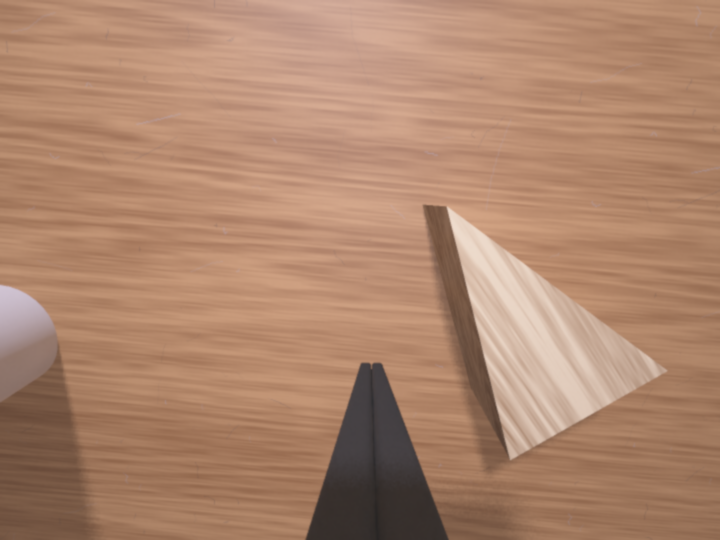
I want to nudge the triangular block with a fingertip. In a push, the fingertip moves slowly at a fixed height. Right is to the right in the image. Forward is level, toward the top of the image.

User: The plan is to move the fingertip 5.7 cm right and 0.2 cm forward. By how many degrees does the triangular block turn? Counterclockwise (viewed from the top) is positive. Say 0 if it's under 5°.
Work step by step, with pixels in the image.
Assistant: The push goes from (371, 378) to (512, 374).
In the image, it goes mostly right.
The center of mass is at (513, 326). Projected to the push's height, it's at (500, 314).
The push's line passes below the center of mass.
Pushing right, below the center of mass, turns it counterclockwise.
Answer: 37
